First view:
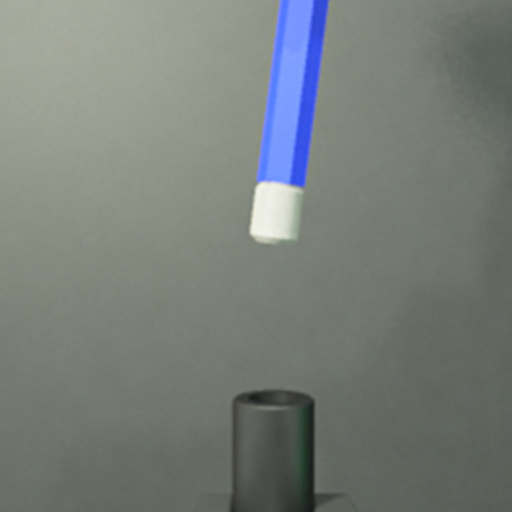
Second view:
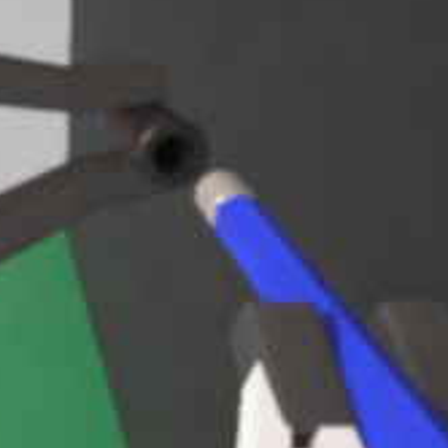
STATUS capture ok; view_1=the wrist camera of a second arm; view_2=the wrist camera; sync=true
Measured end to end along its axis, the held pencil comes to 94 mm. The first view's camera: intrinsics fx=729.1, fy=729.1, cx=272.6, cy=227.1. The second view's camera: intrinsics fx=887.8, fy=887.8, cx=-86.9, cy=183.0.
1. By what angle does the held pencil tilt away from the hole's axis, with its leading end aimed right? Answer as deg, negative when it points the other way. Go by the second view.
+1
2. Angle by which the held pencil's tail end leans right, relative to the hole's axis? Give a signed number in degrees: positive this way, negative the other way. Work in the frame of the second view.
-1
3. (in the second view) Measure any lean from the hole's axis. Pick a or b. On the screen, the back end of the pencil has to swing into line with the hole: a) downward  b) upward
b
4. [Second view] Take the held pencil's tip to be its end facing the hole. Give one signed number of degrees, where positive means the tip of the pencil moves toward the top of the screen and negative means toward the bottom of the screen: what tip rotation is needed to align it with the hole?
-7
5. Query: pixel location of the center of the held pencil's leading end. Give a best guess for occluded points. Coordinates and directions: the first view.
[273, 242]
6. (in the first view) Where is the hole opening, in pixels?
[273, 397]
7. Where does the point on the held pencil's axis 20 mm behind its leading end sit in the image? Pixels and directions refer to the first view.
[289, 116]
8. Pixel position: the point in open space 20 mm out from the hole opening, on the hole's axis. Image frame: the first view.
[273, 270]
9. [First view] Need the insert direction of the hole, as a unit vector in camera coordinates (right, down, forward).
[0.00, 1.00, -0.02]
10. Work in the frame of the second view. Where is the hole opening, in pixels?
[174, 154]
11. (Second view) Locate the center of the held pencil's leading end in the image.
[217, 190]
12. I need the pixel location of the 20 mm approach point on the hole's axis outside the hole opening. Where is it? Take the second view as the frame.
[208, 183]
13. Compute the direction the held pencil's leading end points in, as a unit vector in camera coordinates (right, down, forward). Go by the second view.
[0.01, -0.39, 0.92]
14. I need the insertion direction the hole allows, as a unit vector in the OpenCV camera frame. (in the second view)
[0.00, -0.27, 0.96]
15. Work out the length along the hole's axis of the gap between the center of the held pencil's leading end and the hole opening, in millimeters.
24.4
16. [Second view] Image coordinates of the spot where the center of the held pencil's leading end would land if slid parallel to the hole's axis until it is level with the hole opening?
[174, 154]
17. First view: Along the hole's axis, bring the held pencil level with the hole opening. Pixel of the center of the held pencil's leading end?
[272, 397]
